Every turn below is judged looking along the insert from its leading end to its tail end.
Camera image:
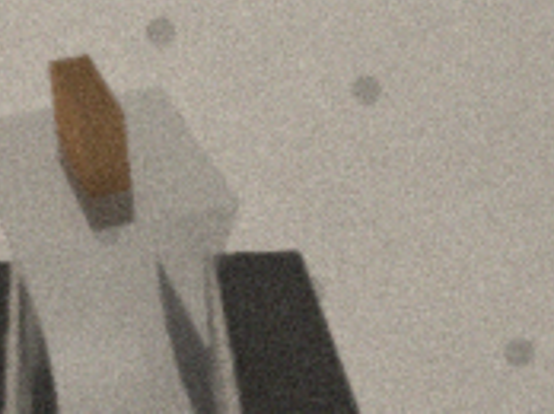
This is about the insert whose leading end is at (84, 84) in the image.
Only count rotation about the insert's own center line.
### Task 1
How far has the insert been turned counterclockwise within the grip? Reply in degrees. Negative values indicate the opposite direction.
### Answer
14
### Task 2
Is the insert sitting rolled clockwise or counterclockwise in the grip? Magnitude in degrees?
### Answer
Counterclockwise, 14°
